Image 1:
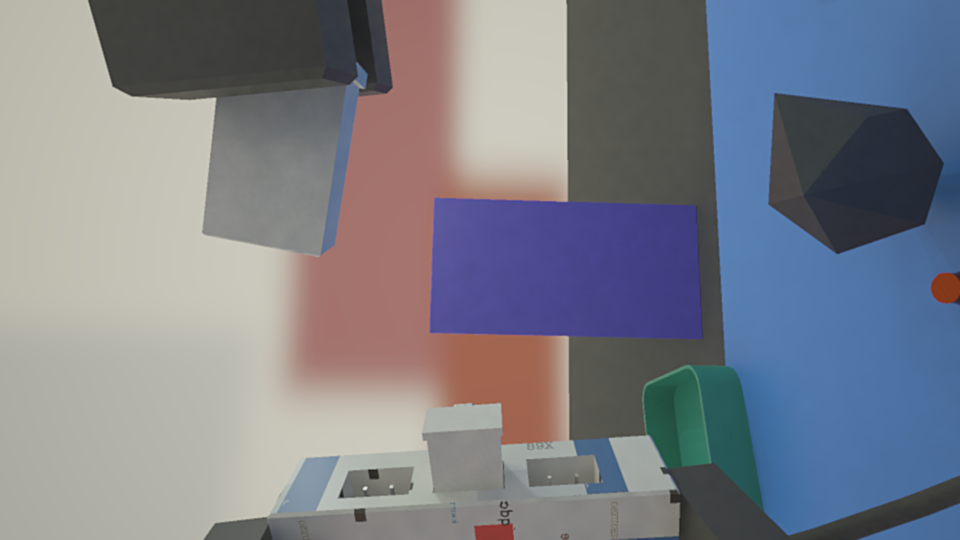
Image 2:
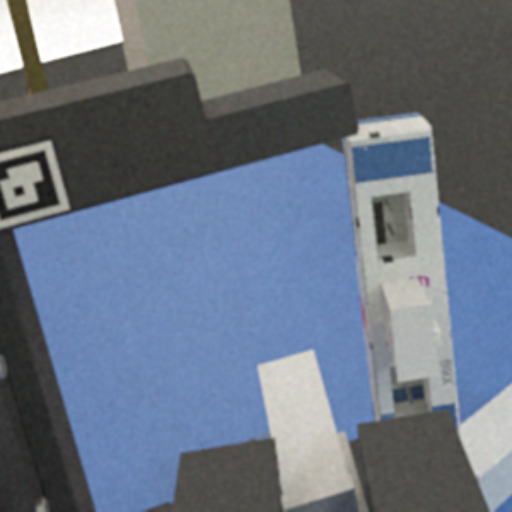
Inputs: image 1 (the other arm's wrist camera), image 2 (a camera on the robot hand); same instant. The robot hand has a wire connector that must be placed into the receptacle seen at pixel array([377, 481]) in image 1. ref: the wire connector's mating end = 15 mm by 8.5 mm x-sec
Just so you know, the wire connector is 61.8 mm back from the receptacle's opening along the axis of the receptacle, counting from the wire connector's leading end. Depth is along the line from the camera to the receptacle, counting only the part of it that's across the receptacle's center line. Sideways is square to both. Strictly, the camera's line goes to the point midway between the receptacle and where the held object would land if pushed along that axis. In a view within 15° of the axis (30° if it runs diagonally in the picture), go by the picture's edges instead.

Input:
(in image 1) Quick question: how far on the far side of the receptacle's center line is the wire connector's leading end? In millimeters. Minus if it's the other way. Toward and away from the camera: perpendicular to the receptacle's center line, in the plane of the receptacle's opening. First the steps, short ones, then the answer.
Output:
Image 1: tip at [272, 241], receptacle at [377, 481]
Image 2: tip at [293, 391], receptacle at [393, 226]
Let g be the gap along the axis, d the offset away from image 1's camera, and s the offset to the right in image 1
s ≈ -9.2 mm
In image 1 it looks 33.7 mm out along the axis: 0.79 g + 0.61 d + 0.03 s = 33.7
In image 2 it looks -24.7 mm across the axis (right is positive): 1.0 d + 0.05 s = -24.7
Solving: g = 61.7 mm, d = -24.2 mm
Answer: -24.2

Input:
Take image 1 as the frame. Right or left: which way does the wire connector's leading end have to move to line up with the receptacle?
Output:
Right

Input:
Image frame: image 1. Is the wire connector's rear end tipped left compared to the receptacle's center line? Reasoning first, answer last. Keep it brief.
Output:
Tip at [272, 241]
10 mm back along its center line: [282, 169]
If it were straight, that would be at [257, 168]
The difference has a component of 24.8 px right
At about 8.05 px/mm, that's 24.8 / 8.05 = 3.1 mm
Its rear end leans asin(3.1 / 10) = 18° that way, so its tip points left
Answer: No

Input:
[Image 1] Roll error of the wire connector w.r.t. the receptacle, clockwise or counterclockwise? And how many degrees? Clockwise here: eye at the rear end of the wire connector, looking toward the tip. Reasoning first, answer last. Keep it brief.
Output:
Across its tip, its midline runs from [216, 231] to [327, 252]
Matched to the receptacle, that would run from [218, 230] to [326, 252]
So it's rolled about 4° counterclockwise
Answer: Counterclockwise, 4°
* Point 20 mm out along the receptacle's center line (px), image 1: [363, 403]
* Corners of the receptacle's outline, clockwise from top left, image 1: [348, 470], [414, 466], [408, 494], [337, 498]
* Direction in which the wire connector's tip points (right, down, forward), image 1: [-0.21, 0.96, 0.19]
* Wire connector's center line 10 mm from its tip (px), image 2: [305, 445]
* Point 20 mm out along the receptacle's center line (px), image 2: [409, 260]
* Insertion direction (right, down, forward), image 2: [-0.10, -0.14, 0.98]
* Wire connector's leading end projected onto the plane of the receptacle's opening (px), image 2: [280, 244]
